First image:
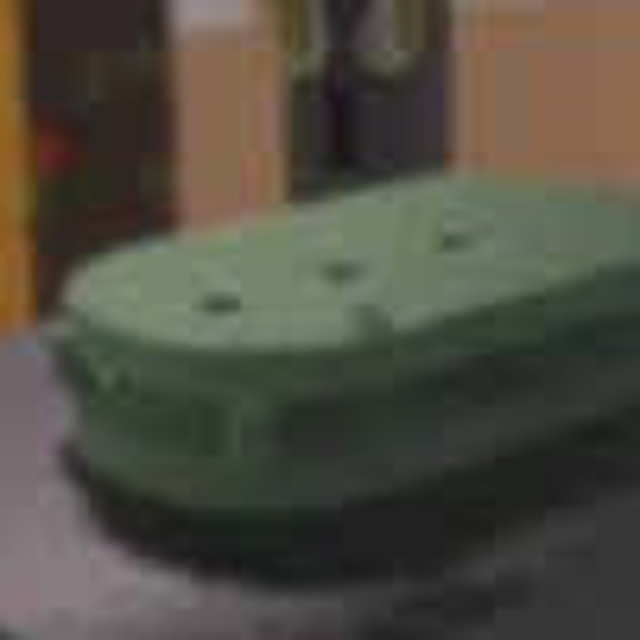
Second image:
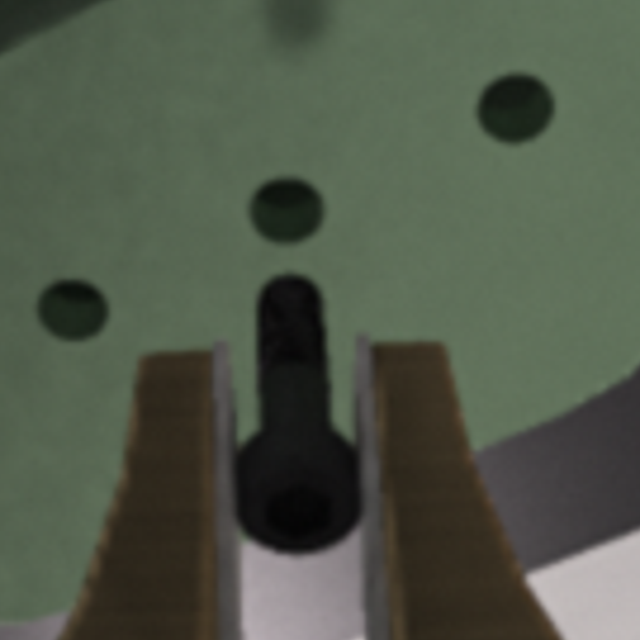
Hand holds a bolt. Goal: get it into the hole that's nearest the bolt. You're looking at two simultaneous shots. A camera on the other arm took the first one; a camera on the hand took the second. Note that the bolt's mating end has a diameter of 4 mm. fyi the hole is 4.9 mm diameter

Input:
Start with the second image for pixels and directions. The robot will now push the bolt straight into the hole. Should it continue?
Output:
Yes. It's lined up and straight, so slide it straight in.
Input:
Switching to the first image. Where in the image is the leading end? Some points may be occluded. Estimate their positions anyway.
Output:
(341, 170)
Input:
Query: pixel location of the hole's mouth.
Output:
(342, 272)
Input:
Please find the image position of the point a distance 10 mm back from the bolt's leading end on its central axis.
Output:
(340, 74)
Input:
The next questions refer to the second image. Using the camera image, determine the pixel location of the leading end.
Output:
(290, 300)
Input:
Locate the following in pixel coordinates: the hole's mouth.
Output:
(286, 211)
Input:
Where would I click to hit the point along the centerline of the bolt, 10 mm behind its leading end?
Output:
(294, 400)
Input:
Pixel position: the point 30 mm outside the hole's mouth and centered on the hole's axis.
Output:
(299, 508)
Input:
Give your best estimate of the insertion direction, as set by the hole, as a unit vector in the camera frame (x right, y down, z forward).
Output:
[-0.03, -0.61, 0.79]
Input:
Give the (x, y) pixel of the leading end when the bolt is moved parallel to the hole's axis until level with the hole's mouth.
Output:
(286, 211)
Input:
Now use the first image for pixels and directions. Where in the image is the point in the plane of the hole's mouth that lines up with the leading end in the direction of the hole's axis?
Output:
(342, 272)
